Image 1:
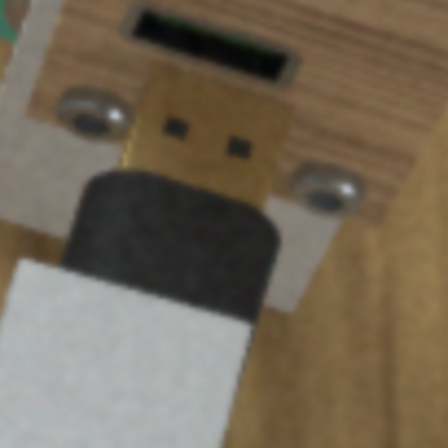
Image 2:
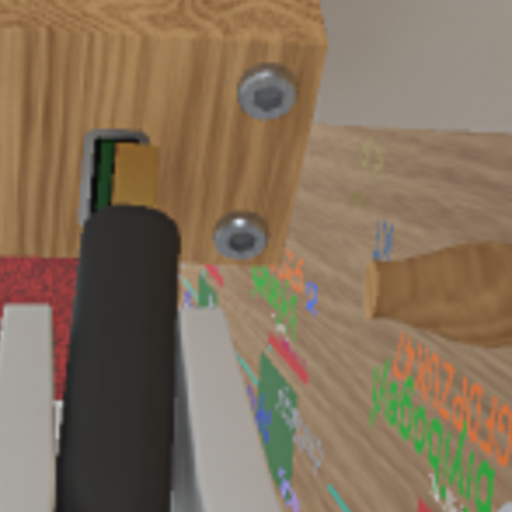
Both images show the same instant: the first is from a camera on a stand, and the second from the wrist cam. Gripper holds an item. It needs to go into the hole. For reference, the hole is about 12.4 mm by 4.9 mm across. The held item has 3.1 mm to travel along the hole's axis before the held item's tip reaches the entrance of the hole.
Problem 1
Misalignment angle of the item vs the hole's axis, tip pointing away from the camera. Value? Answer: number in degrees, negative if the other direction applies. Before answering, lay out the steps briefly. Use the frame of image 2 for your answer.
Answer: If it were straight, the item would be seen about 41° from end-on
It's seen about 40° from end-on
Its rear end leans 41 - 40 = 1° toward the camera, so its tip points away from the camera
=> +1
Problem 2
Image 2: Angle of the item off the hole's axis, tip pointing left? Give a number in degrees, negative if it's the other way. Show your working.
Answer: Tip at [133, 186]
30 mm back along its center line: [118, 390]
If it were straight, that would be at [140, 394]
The difference has a component of 22.0 px left
At about 10.62 px/mm, that's 22.0 / 10.62 = 2.1 mm
Its rear end leans asin(2.1 / 30) = 4° that way, so its tip points right
=> -4
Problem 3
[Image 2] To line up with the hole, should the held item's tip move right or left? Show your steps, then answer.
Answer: Tip at [133, 186], hole at [113, 181]
Gap along the axis ≈ 3.1 mm
Pushed straight in, it lands at [133, 168]
Its miss has a component of 20.2 px right
Scale that way ≈ 9.05 px/mm
Offset = 20.2 / 9.05 = 2.2 mm
=> left
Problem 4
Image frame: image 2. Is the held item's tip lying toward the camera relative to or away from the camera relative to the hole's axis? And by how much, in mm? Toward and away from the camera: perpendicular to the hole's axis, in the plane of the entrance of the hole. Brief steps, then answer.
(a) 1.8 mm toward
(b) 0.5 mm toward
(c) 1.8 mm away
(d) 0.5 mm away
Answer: Image 2: tip at [133, 186], hole at [113, 181]
Image 1: tip at [218, 96], hole at [210, 45]
Let g be the gap along the axis, d the offset away from image 2's camera, and s the offset to the right in image 2
s ≈ 2.2 mm
In image 2 it looks 0.6 mm out along the axis: 0.65 g + 0.76 d - 0.01 s = 0.6
In image 1 it looks 1.9 mm across the axis (right is positive): -1.0 d + 0.04 s = 1.9
Solving: g = 3.1 mm, d = -1.8 mm
=> a
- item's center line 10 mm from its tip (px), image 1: [188, 195]
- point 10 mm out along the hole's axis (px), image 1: [176, 148]
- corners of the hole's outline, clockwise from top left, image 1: [142, 7], [290, 55], [277, 83], [130, 36]
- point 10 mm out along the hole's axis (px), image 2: [114, 242]
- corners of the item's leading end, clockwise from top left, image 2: [117, 140], [159, 144], [149, 229], [109, 225]
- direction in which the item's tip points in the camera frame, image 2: [0.06, -0.72, 0.70]
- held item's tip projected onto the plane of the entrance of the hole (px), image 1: [228, 65]
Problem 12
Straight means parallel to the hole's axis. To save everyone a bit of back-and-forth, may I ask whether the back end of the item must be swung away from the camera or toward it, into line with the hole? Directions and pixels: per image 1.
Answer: Away
